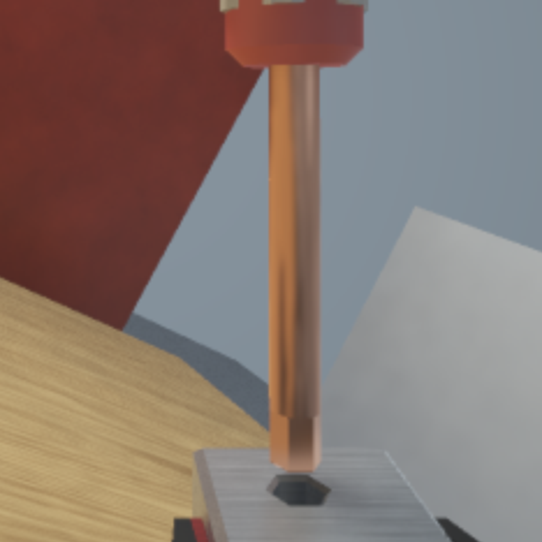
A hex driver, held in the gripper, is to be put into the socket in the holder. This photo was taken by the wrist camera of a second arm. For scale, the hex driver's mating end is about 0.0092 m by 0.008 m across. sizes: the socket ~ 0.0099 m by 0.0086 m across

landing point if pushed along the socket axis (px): (295, 480)
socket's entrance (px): (298, 489)
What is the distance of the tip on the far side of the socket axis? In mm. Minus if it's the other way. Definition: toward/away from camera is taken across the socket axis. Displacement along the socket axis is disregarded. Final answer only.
2.9
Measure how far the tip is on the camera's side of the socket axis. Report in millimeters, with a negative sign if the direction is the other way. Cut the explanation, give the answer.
-2.9
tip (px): (295, 464)
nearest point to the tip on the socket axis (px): (298, 473)
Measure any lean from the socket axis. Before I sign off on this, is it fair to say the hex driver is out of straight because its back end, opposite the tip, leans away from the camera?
Yes
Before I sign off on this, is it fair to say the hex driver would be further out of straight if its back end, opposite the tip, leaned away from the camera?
Yes
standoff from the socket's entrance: 3.1 mm
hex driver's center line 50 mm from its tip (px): (294, 189)
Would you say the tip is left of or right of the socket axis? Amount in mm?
left, 0.7 mm
